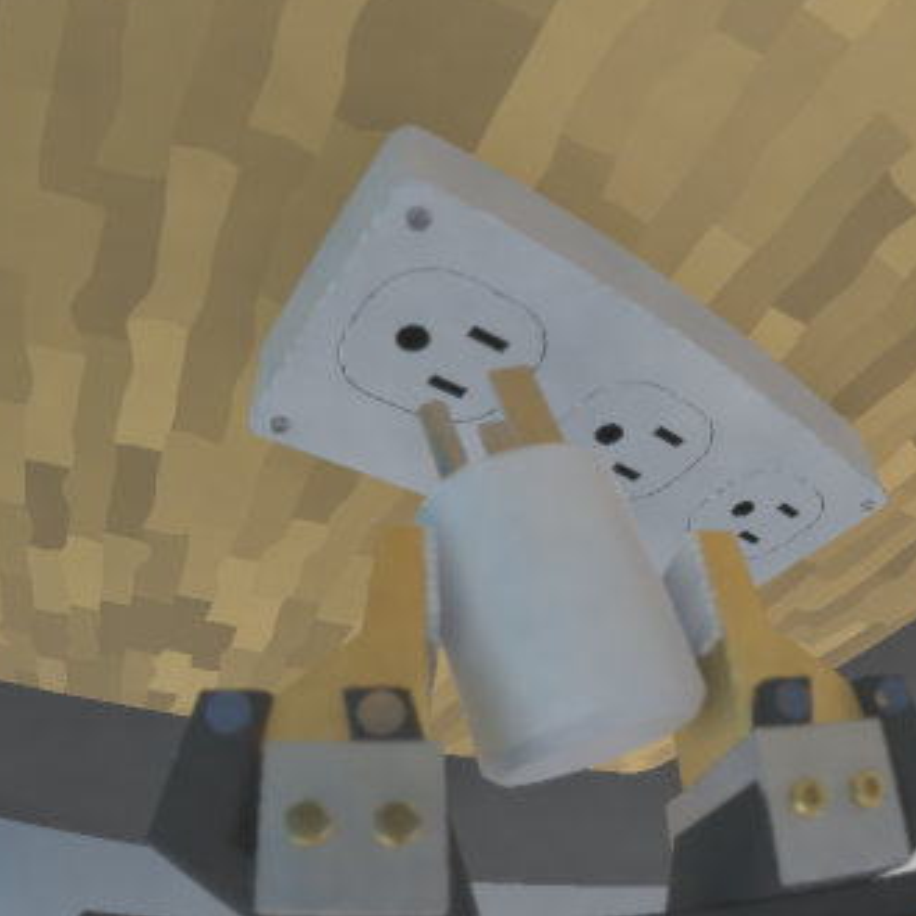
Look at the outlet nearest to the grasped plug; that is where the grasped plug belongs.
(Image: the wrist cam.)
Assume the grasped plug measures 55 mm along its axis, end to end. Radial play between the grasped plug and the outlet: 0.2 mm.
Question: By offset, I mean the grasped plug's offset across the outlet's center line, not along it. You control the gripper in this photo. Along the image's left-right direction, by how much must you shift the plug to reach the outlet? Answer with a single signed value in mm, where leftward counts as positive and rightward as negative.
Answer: +3.4 mm
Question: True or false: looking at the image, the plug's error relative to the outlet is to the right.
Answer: True
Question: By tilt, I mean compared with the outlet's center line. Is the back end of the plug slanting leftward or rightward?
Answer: It slants rightward.
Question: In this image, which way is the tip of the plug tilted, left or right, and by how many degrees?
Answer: Left, 12.9 degrees
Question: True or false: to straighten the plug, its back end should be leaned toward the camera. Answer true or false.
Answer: true
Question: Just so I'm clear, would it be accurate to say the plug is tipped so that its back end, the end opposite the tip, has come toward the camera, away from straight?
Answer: No
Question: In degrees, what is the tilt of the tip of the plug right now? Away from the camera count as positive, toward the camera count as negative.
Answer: -8.7°
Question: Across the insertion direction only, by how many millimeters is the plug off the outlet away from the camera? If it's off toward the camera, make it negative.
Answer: -3.8 mm
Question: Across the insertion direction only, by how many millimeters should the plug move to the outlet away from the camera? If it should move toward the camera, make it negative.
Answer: +3.8 mm
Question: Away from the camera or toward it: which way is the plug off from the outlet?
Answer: toward
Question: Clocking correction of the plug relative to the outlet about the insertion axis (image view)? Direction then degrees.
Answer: CW 29.4 deg
